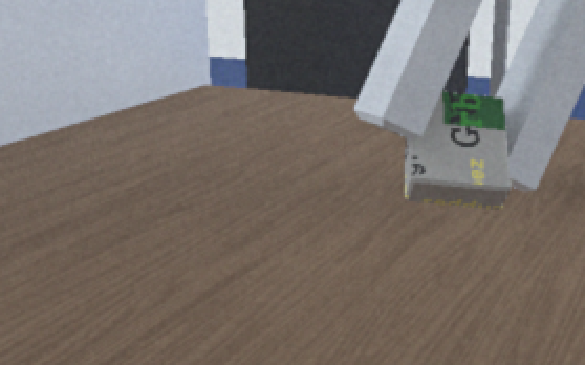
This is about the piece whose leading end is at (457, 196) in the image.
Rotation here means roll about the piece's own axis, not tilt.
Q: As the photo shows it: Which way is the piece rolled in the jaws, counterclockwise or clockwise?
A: Counterclockwise

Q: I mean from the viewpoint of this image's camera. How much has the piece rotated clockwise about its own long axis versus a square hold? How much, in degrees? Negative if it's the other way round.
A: -26

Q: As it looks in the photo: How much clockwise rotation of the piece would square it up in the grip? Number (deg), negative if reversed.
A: 26
